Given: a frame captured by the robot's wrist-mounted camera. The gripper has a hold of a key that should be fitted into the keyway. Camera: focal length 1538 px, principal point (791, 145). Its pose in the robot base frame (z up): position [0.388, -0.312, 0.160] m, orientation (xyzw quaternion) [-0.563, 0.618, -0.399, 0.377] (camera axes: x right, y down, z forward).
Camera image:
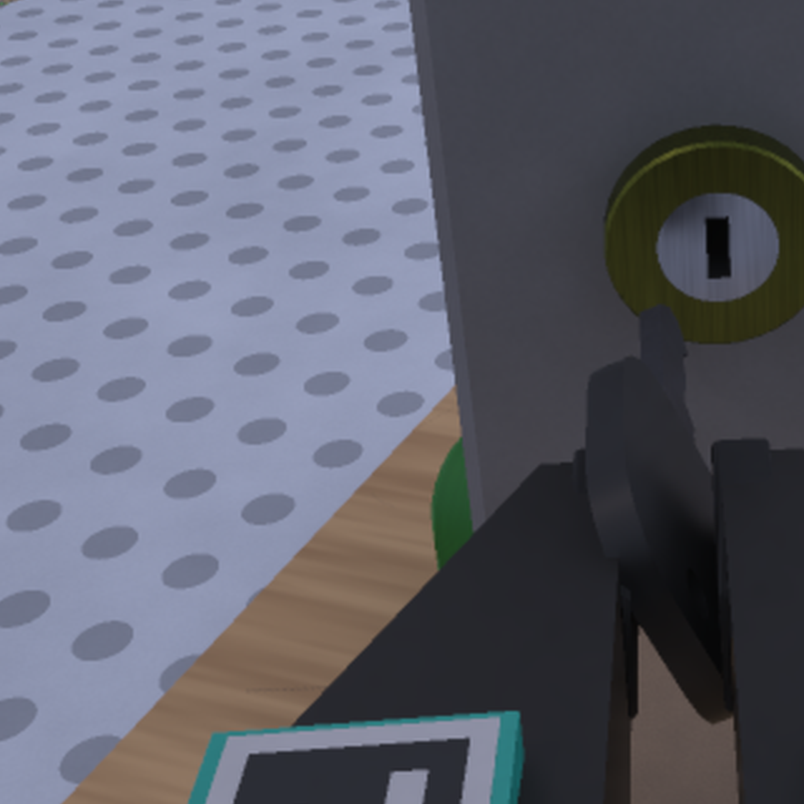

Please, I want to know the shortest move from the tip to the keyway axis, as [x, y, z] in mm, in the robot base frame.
[0.0, -5.9, 1.6]
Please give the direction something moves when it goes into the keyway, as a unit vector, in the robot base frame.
[1.00, 0.00, 0.00]
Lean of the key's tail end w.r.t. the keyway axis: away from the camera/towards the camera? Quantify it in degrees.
3 degrees away
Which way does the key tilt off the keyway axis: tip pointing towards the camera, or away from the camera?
towards
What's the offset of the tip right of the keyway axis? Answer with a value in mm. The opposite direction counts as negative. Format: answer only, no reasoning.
-6
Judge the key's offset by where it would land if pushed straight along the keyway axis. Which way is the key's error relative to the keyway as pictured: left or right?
Left
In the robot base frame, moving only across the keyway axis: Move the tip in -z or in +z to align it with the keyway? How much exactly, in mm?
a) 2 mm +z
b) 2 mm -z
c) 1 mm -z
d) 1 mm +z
a
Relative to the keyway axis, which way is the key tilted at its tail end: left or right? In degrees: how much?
1 degree right
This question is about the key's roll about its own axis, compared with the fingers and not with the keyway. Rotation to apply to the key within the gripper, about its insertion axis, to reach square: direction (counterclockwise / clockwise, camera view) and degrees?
clockwise, 22°
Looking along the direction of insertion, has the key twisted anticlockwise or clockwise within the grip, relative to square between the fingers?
anticlockwise
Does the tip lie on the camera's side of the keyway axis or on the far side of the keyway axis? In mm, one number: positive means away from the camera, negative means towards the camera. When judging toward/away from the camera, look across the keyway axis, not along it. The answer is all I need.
+2
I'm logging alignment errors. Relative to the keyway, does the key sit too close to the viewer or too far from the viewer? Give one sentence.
It sits too far from the viewer.
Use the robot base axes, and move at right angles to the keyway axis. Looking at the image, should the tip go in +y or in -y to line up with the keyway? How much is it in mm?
6 mm -y
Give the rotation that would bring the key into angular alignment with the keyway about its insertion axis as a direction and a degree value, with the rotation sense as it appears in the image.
clockwise 22 deg
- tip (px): (664, 319)
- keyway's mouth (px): (718, 247)
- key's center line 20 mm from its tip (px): (670, 441)
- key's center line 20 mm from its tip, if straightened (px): (665, 432)
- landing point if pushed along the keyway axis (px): (663, 263)
